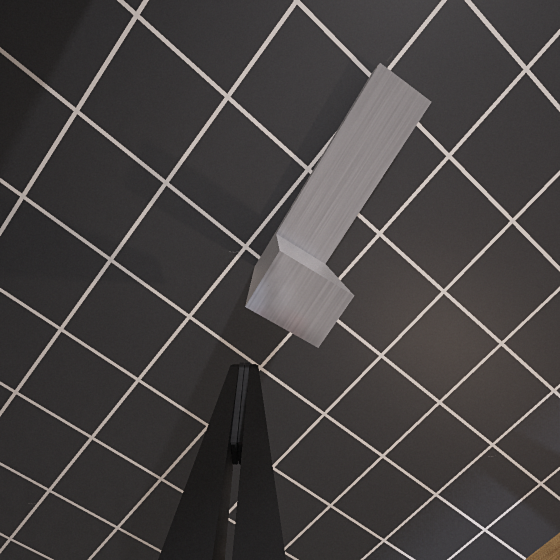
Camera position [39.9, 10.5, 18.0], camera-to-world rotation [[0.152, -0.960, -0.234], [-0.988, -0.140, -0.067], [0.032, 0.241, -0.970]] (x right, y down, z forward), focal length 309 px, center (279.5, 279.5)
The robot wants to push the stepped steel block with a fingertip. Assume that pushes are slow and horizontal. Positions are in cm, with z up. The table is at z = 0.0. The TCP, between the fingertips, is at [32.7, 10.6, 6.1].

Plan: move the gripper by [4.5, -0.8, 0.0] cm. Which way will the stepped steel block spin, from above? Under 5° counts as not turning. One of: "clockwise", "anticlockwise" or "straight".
clockwise
